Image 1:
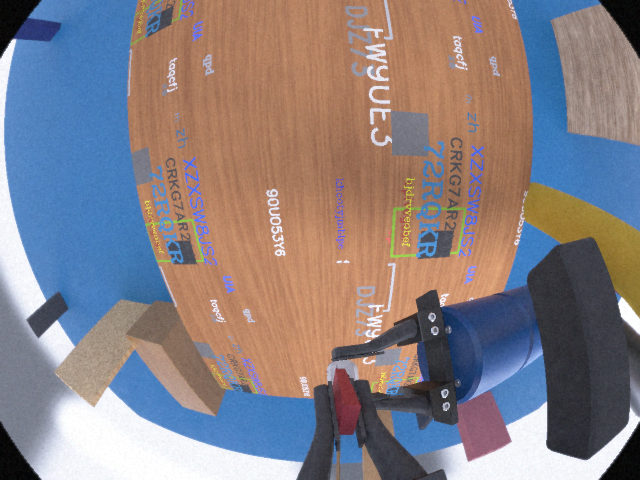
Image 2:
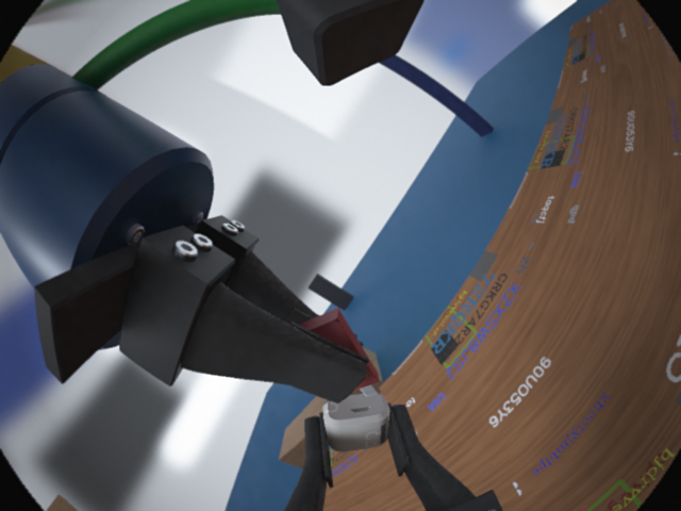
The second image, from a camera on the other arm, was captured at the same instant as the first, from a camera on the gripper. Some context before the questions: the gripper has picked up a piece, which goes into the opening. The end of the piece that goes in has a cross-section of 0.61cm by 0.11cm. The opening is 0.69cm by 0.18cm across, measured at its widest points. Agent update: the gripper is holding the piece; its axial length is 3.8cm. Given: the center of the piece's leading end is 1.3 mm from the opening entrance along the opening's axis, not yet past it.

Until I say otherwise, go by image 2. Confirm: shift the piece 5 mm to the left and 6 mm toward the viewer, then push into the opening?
Not yet. Tilt the piece's rear end 25.5° to the right and 8.2° away from the viewer, pivoting on its tip. Turn it 11.7° anticlockwise, as seen from its rear end. Then make that move, and push it straight in.
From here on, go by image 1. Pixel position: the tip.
(336, 370)
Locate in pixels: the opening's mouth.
(348, 379)
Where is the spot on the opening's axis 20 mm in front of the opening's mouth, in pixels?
(351, 384)
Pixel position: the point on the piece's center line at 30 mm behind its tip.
(345, 407)
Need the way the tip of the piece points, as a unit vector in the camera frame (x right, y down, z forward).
[-0.05, 0.05, 1.00]
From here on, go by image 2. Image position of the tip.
(373, 395)
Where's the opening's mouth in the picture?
(360, 409)
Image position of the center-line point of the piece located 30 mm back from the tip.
(330, 342)
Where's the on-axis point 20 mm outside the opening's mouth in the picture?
(358, 367)
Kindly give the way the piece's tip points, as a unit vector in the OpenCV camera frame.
[0.50, 0.82, 0.27]
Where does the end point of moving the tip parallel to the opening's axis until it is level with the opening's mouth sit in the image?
(373, 397)
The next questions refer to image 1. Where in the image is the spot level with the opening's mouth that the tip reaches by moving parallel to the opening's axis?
(336, 370)
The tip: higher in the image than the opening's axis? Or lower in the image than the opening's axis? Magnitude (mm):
Higher, 5 mm
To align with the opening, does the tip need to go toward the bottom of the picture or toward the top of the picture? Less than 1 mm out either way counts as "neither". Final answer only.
Down
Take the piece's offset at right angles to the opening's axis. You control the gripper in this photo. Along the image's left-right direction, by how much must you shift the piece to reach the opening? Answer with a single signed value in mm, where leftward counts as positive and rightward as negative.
-6 mm
